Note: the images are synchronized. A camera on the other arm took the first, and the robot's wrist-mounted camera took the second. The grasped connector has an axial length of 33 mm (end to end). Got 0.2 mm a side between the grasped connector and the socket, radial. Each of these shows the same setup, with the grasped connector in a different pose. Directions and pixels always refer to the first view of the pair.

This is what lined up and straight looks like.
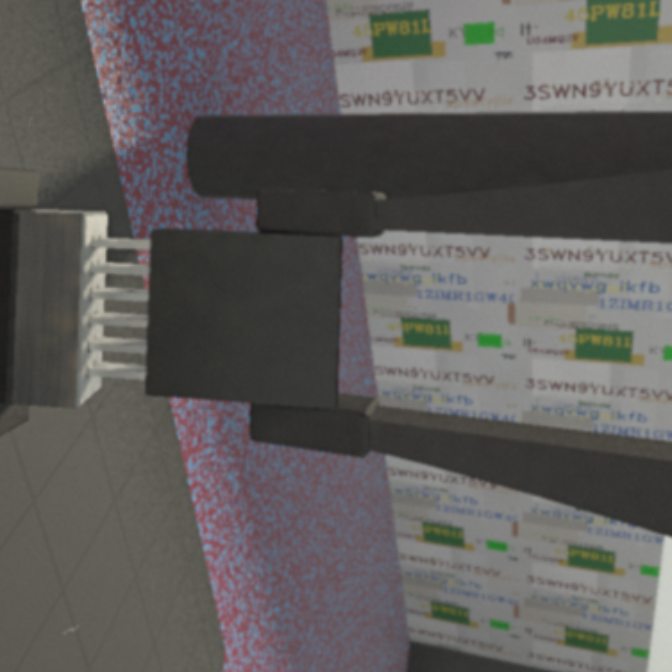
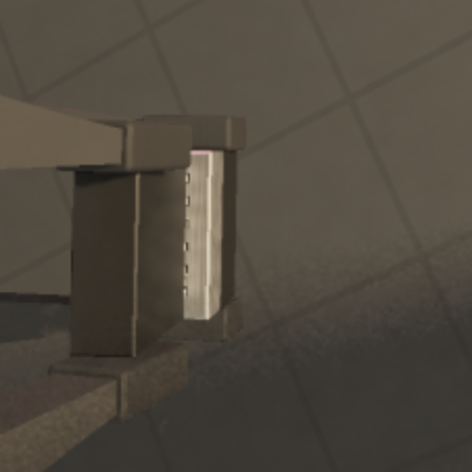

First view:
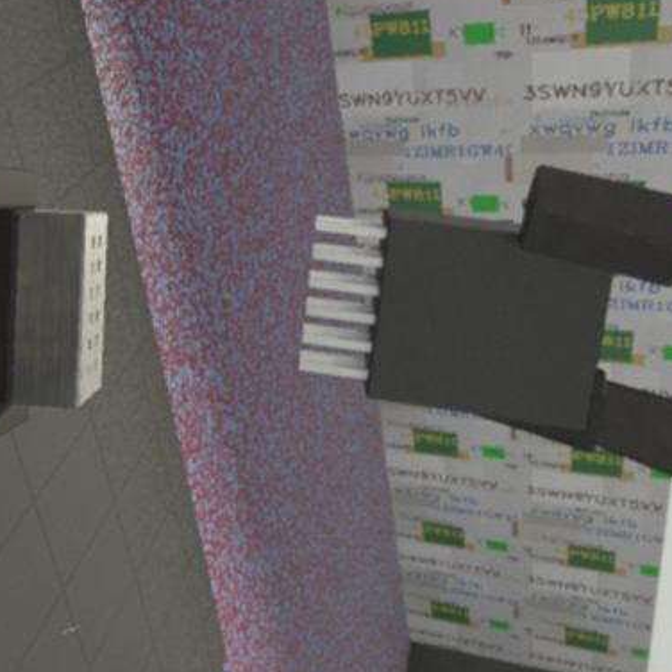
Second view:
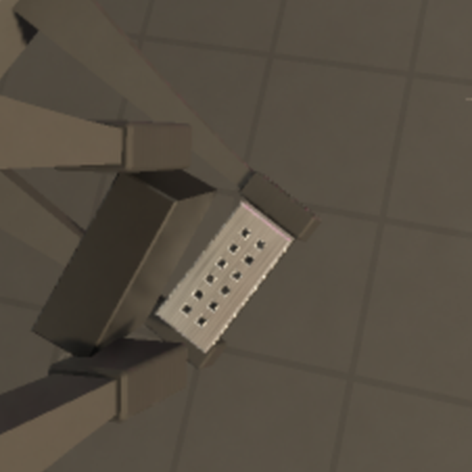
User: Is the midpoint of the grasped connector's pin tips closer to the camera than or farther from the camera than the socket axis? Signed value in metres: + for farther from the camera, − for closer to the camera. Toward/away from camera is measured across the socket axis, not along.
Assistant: -0.0086
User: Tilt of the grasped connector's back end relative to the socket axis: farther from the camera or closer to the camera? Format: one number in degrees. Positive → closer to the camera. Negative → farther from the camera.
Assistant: -1
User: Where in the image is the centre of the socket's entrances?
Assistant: (94, 305)

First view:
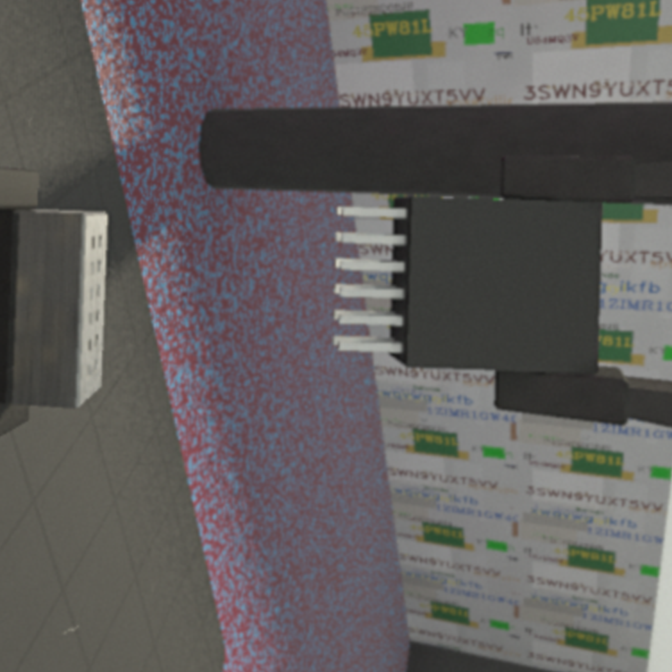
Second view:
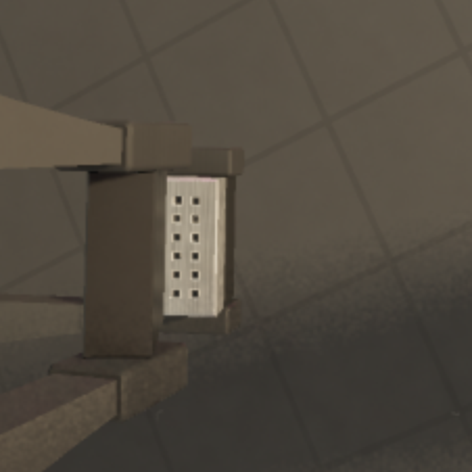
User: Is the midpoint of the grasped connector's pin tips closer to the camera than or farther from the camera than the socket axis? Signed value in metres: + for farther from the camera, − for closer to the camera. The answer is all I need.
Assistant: -0.0009
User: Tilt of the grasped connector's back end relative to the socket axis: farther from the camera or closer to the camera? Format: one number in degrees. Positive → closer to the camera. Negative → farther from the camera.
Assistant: -9
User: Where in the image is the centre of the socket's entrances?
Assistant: (94, 305)

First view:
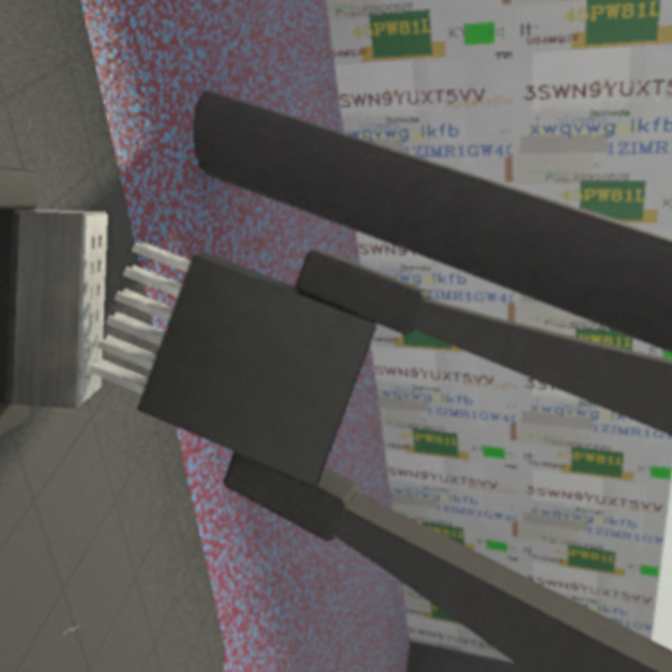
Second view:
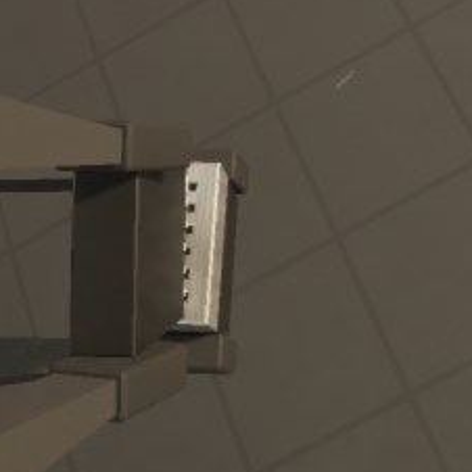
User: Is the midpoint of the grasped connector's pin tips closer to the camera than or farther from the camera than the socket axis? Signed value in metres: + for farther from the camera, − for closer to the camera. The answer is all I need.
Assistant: -0.0001
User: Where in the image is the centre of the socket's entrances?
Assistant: (94, 305)

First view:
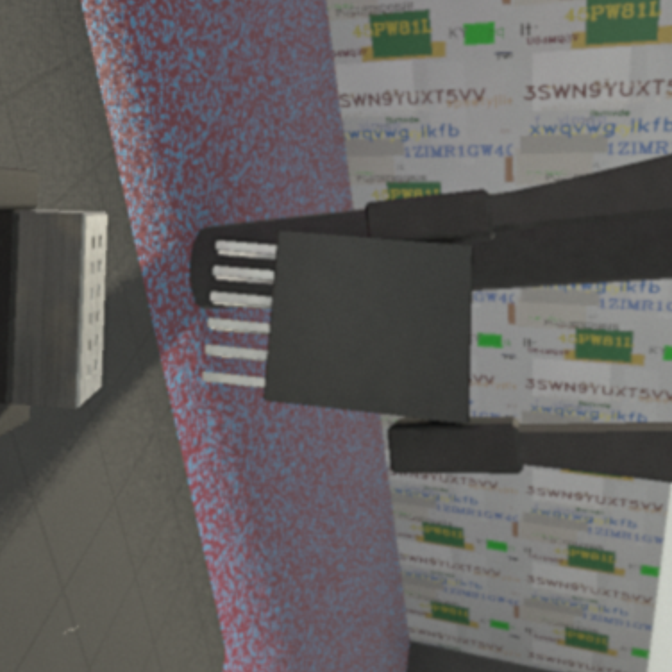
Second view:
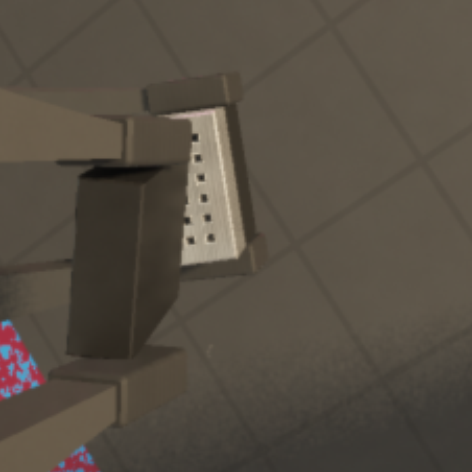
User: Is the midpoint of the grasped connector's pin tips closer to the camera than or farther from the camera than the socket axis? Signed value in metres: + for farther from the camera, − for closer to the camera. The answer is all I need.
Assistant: 0.0001
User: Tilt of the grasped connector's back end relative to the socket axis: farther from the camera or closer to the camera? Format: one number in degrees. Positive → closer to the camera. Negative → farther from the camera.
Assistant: 0
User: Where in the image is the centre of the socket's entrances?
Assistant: (94, 305)

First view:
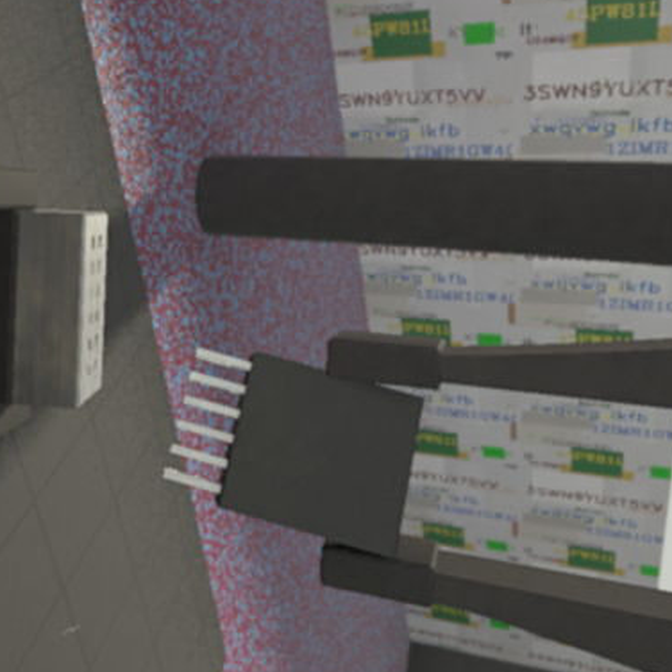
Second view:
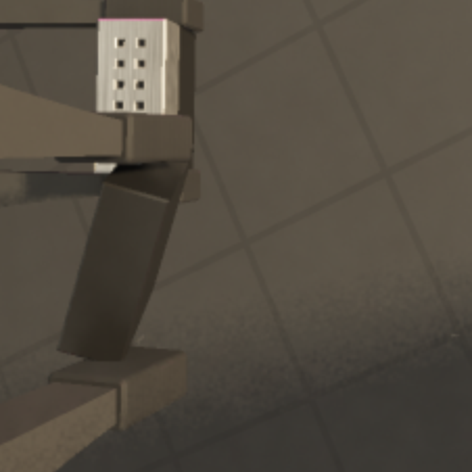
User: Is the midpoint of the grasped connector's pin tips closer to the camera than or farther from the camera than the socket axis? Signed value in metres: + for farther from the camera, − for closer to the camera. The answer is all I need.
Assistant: 0.0109
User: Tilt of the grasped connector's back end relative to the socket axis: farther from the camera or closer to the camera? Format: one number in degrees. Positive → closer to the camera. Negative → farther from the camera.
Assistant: -9
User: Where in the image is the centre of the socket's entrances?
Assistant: (94, 305)
